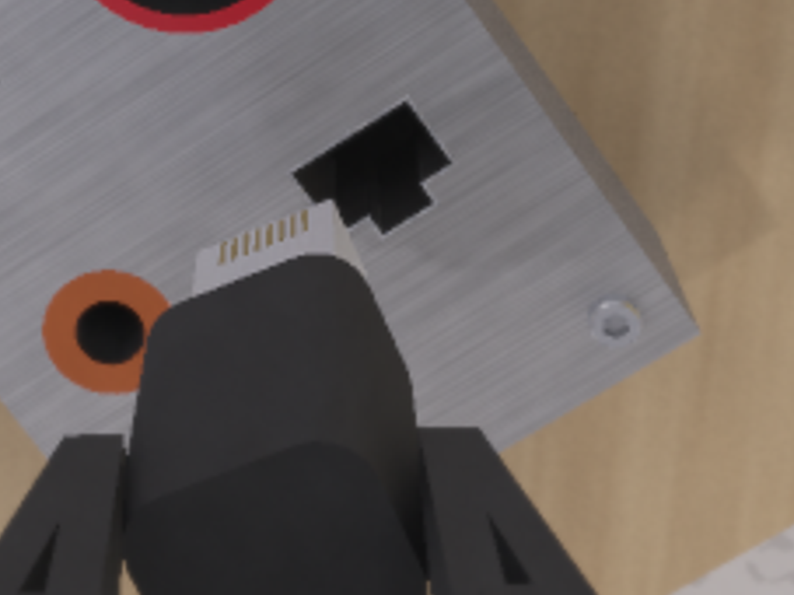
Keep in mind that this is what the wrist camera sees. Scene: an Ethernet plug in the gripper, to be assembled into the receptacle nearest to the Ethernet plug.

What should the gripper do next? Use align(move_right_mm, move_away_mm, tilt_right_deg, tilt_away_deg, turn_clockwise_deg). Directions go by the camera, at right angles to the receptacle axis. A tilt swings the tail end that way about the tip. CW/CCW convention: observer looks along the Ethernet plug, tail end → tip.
align(7.6, -2.2, -1, 0, -11)
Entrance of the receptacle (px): (371, 168)
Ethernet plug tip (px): (281, 259)
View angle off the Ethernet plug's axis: 28°
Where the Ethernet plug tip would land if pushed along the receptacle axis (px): (284, 192)
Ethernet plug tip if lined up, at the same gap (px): (376, 233)
